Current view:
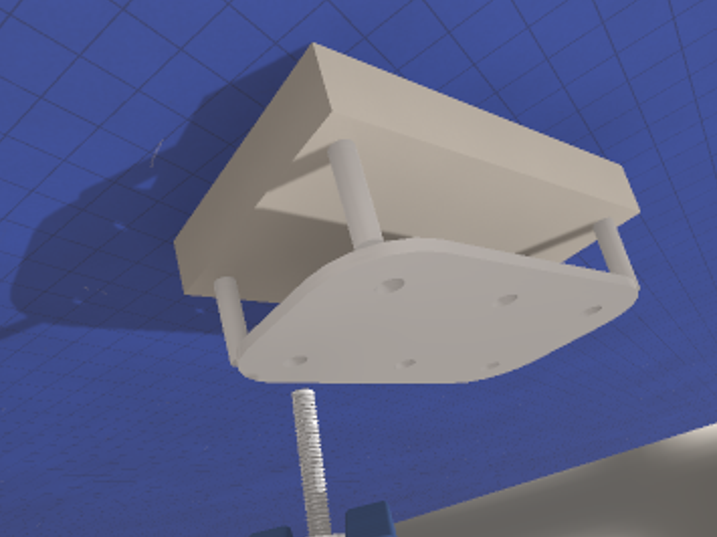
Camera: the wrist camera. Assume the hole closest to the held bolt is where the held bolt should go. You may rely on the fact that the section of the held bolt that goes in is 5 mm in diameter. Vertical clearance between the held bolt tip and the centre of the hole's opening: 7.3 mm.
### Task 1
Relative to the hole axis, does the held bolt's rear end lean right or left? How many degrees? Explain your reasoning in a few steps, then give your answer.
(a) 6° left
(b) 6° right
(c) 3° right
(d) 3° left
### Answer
Tip at (302, 392)
30 mm back along its center line: (320, 532)
If it were straight, that would be at (335, 530)
The difference has a component of 15.8 px left
At about 4.99 px/mm, that's 15.8 / 4.99 = 3.2 mm
Its rear end leans asin(3.2 / 30) = 6° that way, so its tip points right
Answer: a
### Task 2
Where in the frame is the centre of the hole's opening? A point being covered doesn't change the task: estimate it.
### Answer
(295, 361)
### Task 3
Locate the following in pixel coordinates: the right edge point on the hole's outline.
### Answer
(307, 358)
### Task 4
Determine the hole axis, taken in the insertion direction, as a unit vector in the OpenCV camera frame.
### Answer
[-0.24, -0.94, 0.25]
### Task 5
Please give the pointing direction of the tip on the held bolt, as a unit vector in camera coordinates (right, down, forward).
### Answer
[-0.14, -0.94, 0.30]
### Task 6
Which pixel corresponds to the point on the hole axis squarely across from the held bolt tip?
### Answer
(302, 392)
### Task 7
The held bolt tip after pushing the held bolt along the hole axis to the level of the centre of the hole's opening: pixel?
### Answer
(295, 361)
